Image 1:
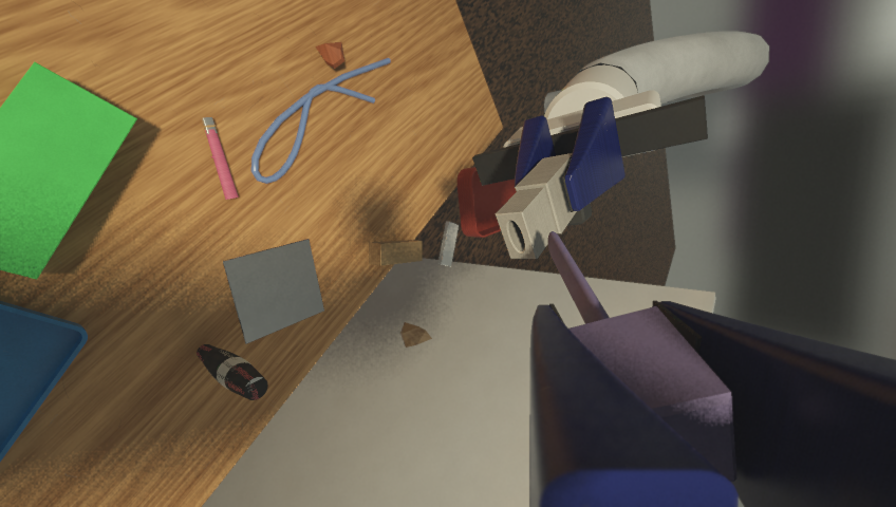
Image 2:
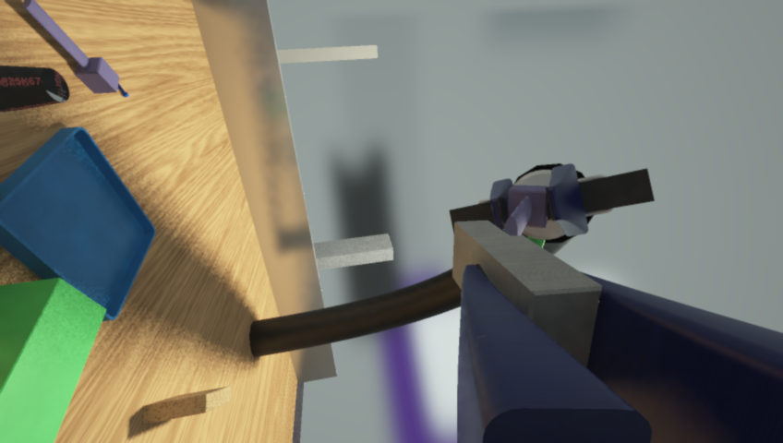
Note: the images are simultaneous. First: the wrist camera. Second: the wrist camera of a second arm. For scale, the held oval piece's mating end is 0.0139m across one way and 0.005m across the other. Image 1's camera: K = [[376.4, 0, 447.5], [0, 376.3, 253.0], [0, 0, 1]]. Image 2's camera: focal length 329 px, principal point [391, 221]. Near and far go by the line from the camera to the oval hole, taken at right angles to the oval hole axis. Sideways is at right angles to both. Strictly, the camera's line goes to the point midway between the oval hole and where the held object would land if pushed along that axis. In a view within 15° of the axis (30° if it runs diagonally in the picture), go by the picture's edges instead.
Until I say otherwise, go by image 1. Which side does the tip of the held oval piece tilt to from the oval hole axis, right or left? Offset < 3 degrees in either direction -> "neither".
Left
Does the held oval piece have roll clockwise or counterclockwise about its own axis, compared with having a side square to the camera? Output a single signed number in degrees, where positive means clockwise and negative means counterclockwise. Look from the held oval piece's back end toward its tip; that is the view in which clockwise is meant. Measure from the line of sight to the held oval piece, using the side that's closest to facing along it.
13
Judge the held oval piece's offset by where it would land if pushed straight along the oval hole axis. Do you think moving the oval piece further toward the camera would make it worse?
Yes
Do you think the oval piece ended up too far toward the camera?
Yes
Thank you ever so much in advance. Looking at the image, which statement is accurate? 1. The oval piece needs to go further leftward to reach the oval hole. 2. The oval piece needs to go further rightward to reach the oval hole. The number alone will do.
1
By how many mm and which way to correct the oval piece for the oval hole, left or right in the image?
14 mm left
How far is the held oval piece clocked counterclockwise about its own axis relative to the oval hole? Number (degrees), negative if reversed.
-1
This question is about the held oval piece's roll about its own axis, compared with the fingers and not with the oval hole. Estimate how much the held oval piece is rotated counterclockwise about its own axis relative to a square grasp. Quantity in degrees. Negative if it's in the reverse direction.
16
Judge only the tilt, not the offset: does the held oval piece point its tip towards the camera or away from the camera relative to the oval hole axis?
Away
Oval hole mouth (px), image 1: [515, 237]
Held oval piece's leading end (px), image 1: [556, 248]
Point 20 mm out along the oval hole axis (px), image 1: [491, 266]
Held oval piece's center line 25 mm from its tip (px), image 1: [574, 282]
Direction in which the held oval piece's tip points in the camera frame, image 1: [0.04, -0.41, 0.91]
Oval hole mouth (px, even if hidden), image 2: [469, 248]
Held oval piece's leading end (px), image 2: [510, 234]
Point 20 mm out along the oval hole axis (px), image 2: [452, 231]
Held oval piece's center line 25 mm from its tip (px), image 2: [518, 221]
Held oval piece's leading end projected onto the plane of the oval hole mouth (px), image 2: [515, 238]
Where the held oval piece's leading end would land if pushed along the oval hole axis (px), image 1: [560, 242]
